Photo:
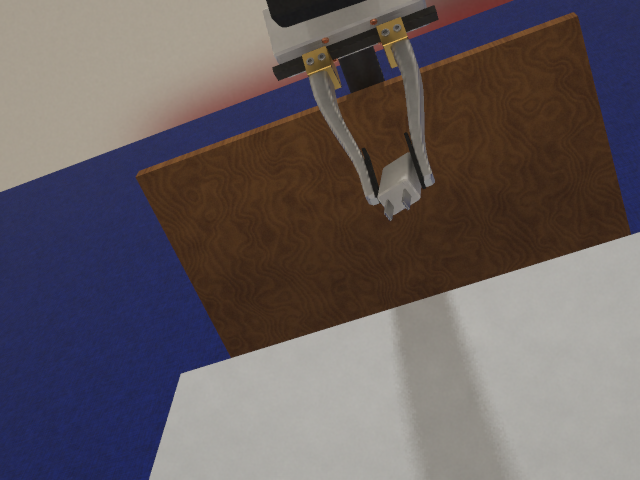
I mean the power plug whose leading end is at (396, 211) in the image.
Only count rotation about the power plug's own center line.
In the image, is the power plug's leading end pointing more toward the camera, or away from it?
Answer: Toward
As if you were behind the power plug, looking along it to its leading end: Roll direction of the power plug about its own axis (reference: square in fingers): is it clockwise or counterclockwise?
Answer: Clockwise
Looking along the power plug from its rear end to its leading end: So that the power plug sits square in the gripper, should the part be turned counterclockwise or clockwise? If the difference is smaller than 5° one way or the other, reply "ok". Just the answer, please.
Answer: Counterclockwise
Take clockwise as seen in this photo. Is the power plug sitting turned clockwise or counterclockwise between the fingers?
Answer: Counterclockwise
